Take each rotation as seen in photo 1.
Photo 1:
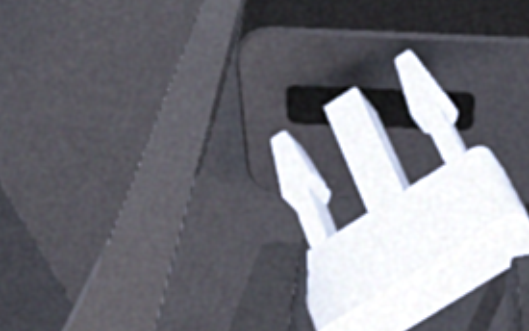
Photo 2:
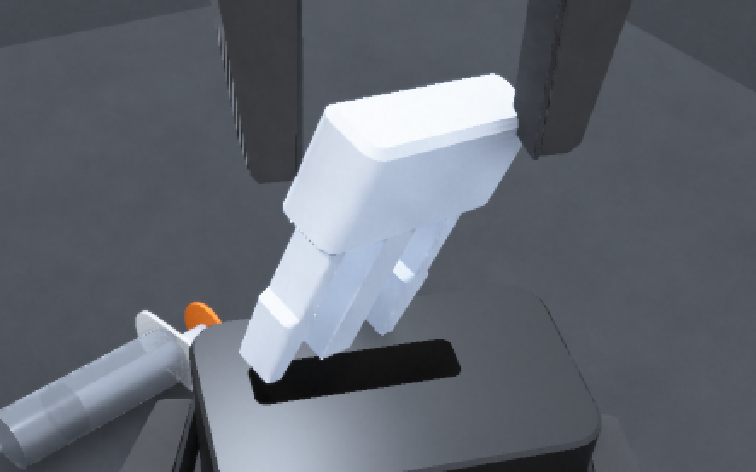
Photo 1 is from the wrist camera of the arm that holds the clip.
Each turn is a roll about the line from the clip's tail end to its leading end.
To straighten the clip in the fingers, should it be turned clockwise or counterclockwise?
Clockwise
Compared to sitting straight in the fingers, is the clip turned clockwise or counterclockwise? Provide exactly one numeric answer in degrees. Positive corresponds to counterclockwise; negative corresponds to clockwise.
29
